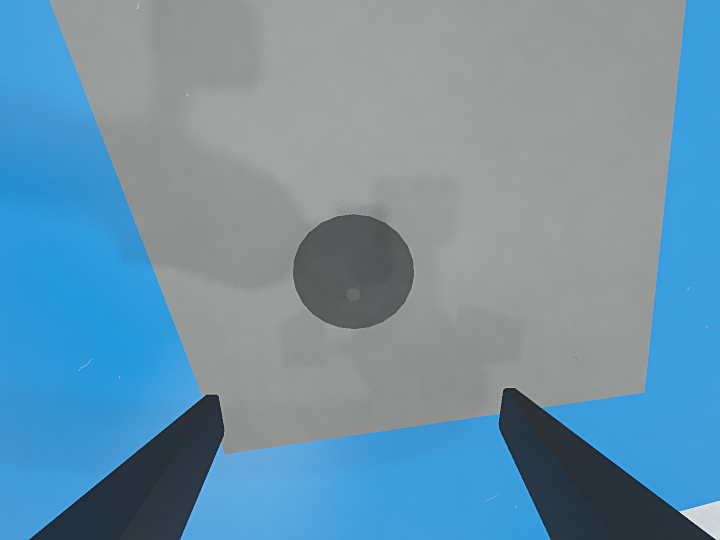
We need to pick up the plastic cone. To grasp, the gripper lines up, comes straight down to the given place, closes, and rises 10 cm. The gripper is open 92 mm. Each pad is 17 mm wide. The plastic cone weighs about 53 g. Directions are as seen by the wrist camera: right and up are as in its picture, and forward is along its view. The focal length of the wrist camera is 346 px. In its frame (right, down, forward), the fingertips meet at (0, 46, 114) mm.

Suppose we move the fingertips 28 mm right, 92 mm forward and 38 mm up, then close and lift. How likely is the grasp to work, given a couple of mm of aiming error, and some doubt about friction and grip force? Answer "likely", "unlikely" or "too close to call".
unlikely
